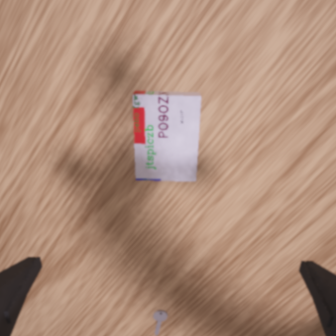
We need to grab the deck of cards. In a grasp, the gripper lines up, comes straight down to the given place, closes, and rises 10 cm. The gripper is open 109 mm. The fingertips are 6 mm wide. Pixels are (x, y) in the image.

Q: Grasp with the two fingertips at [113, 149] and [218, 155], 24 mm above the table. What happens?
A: The fingers miss it, and close on air.
